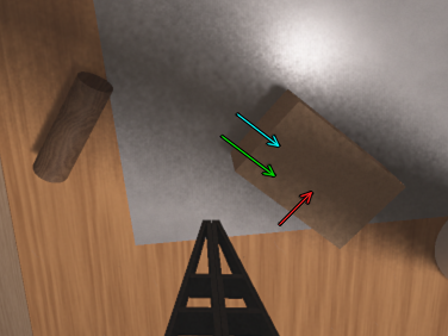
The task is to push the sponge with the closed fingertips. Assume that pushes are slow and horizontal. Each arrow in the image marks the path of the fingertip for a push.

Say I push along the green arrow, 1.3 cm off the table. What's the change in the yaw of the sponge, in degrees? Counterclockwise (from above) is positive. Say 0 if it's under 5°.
16
